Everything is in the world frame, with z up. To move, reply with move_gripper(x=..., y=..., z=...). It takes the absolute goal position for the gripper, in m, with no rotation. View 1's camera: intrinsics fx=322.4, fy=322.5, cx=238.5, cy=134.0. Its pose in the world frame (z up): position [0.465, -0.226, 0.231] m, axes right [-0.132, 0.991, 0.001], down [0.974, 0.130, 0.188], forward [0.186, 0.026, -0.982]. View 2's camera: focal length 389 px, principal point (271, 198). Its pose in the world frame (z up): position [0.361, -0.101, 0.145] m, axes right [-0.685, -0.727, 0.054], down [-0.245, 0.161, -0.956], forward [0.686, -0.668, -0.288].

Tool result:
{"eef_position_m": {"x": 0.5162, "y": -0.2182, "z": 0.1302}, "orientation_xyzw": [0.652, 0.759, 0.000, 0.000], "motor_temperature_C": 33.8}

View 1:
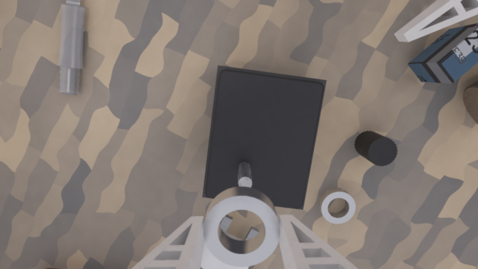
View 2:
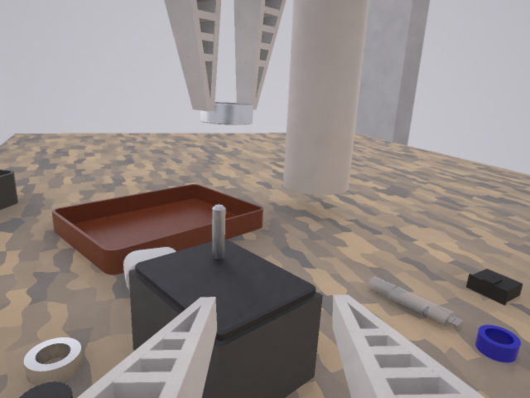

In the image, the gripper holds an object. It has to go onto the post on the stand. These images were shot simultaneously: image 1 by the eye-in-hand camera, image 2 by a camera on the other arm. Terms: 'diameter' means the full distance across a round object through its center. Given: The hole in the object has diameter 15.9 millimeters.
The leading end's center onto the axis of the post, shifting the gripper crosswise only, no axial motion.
move_gripper(x=0.5180, y=-0.2158, z=0.1302)
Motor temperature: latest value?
33.8 C
